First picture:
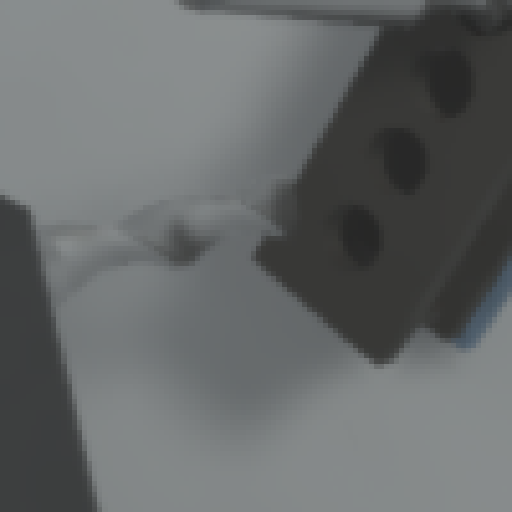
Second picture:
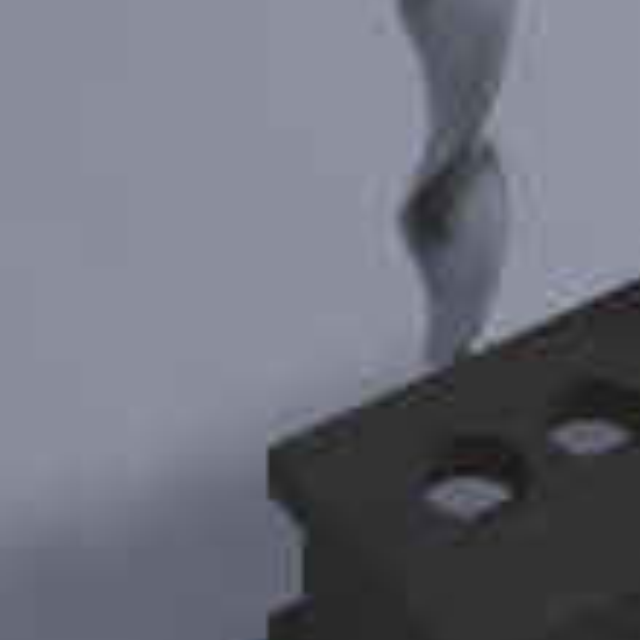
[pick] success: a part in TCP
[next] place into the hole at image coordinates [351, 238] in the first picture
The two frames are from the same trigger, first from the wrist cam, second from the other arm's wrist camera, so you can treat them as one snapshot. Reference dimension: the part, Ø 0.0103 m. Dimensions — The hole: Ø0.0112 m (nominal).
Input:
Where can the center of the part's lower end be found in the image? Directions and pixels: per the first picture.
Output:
(285, 205)
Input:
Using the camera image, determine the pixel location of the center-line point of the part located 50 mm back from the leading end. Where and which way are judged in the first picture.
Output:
(62, 263)
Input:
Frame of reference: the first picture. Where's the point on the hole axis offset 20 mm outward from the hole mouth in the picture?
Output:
(282, 250)
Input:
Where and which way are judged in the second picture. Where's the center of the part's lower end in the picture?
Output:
(451, 334)
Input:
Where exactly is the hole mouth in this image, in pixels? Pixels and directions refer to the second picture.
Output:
(474, 475)
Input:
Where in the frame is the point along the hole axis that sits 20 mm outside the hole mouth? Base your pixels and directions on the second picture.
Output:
(487, 319)
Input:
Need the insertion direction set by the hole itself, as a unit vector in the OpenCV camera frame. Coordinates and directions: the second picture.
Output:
[0.02, 0.72, 0.69]
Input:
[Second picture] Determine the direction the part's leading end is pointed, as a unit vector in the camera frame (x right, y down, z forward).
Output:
[0.07, 0.67, 0.74]
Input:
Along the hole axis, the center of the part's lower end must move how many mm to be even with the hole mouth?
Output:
11.2 mm
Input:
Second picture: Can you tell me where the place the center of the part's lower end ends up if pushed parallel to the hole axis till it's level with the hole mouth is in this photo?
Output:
(445, 419)
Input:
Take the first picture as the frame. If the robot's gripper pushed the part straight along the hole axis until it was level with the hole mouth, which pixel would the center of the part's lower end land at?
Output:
(323, 200)
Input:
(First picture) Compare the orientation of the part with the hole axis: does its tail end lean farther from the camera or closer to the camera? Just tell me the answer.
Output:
farther
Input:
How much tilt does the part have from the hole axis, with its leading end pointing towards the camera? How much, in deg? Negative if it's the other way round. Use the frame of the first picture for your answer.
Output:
2
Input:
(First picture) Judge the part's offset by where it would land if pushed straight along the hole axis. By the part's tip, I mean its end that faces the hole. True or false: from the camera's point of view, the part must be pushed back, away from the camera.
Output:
False
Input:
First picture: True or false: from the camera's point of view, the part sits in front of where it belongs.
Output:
False
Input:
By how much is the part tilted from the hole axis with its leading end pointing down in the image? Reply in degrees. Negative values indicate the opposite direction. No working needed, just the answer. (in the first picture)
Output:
-5
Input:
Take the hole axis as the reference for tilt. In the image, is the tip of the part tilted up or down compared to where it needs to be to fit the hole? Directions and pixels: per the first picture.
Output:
up
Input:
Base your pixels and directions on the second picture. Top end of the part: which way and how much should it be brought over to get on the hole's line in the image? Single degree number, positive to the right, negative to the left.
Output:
2°
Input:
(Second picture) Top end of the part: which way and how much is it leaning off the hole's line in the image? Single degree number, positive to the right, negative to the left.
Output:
-2°
